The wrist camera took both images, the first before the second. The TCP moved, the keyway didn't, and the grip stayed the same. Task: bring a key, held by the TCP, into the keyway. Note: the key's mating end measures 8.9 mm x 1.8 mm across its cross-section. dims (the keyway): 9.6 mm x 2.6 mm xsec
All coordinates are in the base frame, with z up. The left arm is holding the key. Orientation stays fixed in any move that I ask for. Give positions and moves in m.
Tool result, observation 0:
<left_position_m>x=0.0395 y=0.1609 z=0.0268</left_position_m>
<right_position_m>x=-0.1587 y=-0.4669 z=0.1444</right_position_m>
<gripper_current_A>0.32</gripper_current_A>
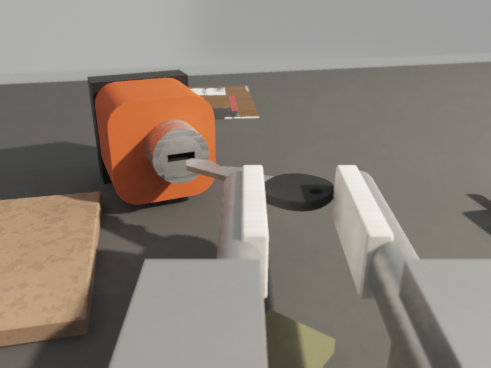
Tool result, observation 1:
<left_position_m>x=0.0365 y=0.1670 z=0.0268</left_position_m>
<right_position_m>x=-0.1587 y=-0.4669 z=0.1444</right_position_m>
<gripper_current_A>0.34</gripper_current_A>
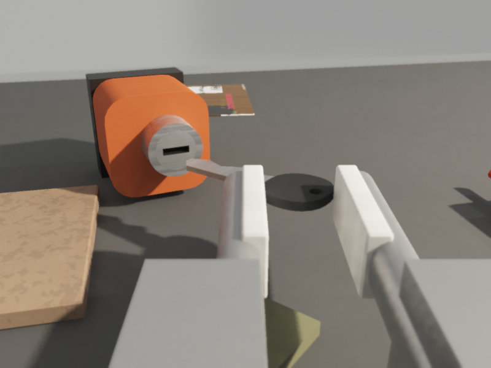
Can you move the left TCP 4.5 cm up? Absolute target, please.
x=0.0365 y=0.1670 z=0.0718
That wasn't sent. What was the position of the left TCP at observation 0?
x=0.0395 y=0.1609 z=0.0268
